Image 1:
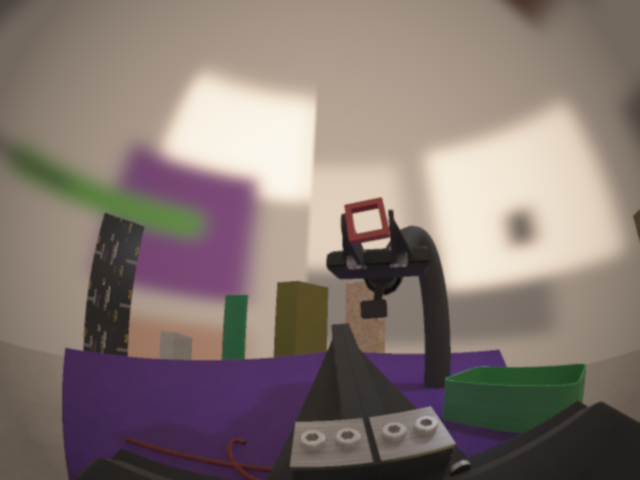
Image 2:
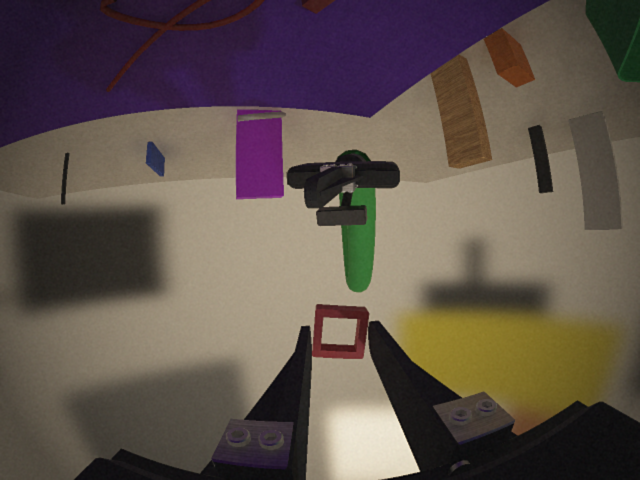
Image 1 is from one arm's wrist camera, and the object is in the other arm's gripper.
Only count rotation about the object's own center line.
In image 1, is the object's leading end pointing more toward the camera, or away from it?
Toward
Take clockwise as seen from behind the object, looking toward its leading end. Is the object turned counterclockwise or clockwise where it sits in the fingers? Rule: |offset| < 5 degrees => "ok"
Clockwise
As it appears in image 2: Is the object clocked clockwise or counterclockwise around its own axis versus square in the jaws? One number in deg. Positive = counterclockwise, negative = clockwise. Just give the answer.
-8
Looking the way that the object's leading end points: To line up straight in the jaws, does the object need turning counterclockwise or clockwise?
Counterclockwise
